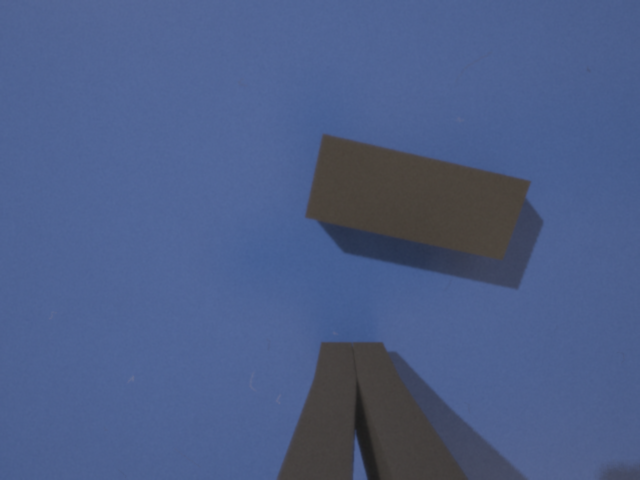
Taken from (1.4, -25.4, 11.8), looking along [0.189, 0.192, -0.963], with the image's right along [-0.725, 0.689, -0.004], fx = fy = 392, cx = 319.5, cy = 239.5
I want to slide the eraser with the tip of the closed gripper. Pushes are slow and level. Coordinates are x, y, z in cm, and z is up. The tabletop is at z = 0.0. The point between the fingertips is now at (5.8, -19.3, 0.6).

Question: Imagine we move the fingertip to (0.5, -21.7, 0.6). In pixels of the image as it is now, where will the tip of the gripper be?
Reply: (430, 202)

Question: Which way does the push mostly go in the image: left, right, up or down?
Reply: up

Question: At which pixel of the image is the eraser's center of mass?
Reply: (411, 195)

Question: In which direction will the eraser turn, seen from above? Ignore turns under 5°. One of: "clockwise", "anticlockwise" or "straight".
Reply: anticlockwise

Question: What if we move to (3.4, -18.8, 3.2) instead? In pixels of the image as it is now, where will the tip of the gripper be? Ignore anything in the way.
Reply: (444, 382)
